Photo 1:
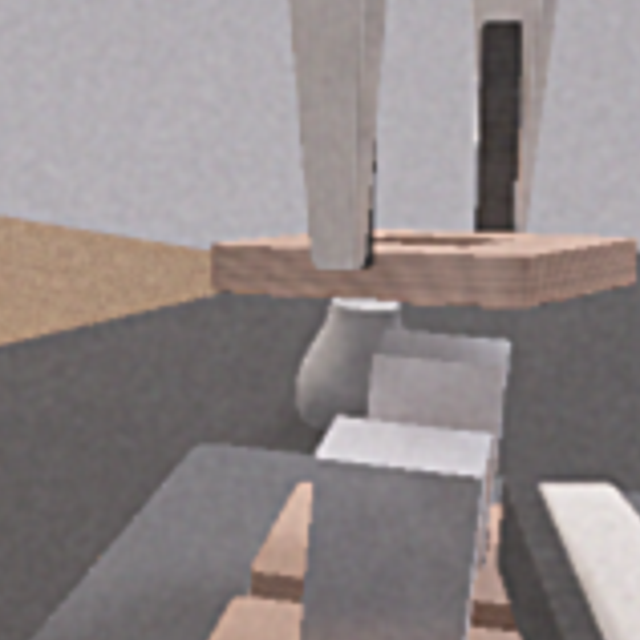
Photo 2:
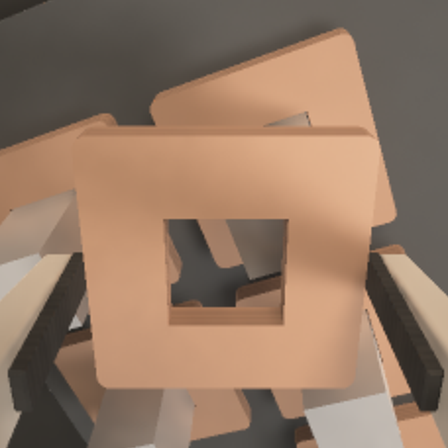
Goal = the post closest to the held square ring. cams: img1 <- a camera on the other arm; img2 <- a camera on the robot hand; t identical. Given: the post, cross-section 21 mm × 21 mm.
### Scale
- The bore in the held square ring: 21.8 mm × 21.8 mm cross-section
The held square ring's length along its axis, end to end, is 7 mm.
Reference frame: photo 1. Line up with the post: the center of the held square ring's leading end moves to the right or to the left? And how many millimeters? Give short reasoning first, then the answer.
Leading end at [428, 286], post at [444, 347]
Gap along the axis ≈ 11.7 mm
Pushed straight on, it lands at [421, 359]
Its miss has a component of 21.7 px to the left
Scale that way ≈ 6.22 px/mm
Offset = 21.7 / 6.22 = 3.5 mm
=> 3.5 mm right

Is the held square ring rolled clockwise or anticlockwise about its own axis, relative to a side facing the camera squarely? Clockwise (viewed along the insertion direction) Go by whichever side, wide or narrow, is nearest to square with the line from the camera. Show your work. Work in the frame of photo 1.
Across its leading end, its midline runs from [286, 279] to [585, 294]
Square to the camera, that would run from [266, 284] to [594, 288]
So it's rolled about 24° clockwise
=> Clockwise

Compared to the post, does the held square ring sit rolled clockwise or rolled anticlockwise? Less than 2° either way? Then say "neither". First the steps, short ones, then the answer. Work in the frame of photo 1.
Across its leading end, its midline runs from [286, 279] to [585, 294]
Matched to the post, that would run from [268, 283] to [595, 289]
So it's rolled about 20° clockwise
=> Clockwise

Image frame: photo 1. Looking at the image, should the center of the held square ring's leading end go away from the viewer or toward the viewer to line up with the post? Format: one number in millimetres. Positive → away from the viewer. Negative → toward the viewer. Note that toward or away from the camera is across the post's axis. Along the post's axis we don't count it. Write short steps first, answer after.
Photo 1: leading end at [428, 286], post at [444, 347]
Photo 2: leading end at [225, 257], post at [281, 226]
Let g be the gap along the axis, d the offset away from photo 1's camera, and s the offset to the right in photo 1
s ≈ -3.5 mm
In photo 1 it looks 9.3 mm out along the axis: 0.98 g + 0.21 d = 9.3
In photo 2 it looks -10.9 mm across the axis (right is positive): 0.95 d + 0.31 s = -10.9
Solving: g = 11.7 mm, d = -10.3 mm
=> 10.3

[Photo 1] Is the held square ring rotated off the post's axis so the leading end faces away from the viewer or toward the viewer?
Toward

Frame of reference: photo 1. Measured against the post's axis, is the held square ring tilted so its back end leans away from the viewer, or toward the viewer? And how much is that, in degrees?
5° away

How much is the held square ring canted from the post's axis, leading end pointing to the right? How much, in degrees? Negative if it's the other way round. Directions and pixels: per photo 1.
4

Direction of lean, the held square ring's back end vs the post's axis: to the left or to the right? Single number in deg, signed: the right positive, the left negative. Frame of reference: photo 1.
-4
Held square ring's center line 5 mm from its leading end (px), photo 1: [429, 254]
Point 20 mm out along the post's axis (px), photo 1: [456, 227]
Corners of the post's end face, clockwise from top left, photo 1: [387, 328], [510, 341], [505, 368], [373, 354]
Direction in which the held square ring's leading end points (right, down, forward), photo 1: [0.00, 0.98, 0.21]
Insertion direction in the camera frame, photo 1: [-0.06, 0.95, 0.31]
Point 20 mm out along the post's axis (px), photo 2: [284, 278]
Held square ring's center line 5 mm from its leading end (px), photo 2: [225, 269]
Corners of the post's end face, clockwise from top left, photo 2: [216, 197], [316, 166], [343, 253], [249, 279]
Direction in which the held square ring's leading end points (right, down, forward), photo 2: [0.00, -0.42, 0.91]
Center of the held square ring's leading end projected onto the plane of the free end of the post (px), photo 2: [228, 229]

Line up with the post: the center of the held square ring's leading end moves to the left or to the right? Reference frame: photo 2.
Right

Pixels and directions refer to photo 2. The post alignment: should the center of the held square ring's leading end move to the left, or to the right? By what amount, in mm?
10.9 mm right
